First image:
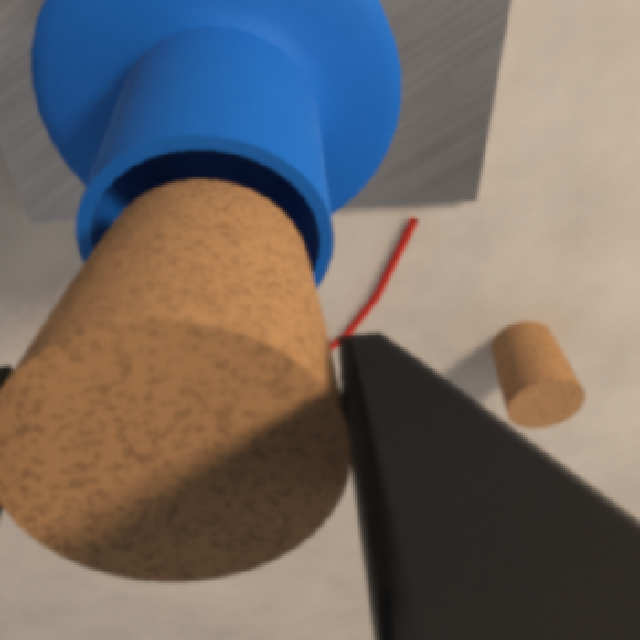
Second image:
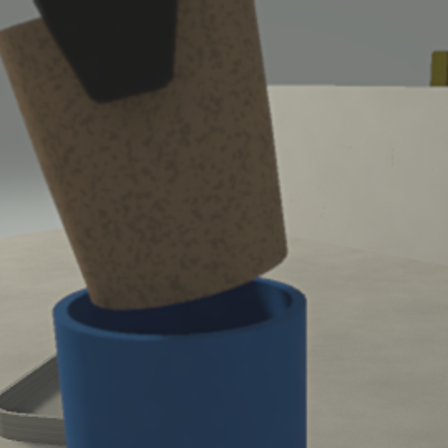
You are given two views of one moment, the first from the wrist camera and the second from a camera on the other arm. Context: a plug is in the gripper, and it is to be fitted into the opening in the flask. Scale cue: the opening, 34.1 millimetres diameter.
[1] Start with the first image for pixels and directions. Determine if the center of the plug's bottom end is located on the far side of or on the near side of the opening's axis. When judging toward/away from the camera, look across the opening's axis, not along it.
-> far side

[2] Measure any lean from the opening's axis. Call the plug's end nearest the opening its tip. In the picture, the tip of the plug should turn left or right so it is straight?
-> left

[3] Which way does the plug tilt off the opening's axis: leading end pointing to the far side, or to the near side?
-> far side

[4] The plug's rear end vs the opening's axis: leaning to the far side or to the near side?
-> near side

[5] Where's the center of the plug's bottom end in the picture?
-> (207, 273)

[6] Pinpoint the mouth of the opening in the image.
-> (208, 246)

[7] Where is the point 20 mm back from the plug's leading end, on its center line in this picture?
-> (192, 357)

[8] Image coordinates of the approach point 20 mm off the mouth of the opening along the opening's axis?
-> (198, 345)

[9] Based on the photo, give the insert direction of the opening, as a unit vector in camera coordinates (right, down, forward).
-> [-0.08, -0.64, 0.76]

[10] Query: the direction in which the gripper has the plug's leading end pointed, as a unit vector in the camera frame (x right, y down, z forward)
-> [-0.09, -0.48, 0.87]

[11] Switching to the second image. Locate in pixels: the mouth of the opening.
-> (180, 302)

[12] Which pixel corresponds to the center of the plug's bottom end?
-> (189, 273)

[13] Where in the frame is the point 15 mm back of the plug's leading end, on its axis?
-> (164, 173)

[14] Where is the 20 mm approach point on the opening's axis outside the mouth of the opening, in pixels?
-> (173, 166)

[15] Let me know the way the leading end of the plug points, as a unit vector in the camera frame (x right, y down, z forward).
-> [0.22, 0.90, 0.38]

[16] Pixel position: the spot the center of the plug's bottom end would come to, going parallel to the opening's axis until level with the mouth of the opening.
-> (190, 301)

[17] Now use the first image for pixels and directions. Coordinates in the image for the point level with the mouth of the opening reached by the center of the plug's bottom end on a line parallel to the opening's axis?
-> (209, 254)

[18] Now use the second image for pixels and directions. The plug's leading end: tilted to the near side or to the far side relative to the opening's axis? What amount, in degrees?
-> 0 degrees

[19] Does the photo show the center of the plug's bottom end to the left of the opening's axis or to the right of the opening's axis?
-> right

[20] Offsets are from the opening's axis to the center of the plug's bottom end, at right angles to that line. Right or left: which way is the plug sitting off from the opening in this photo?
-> right

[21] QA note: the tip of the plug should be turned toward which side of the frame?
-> Left

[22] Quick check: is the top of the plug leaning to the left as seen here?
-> Yes.
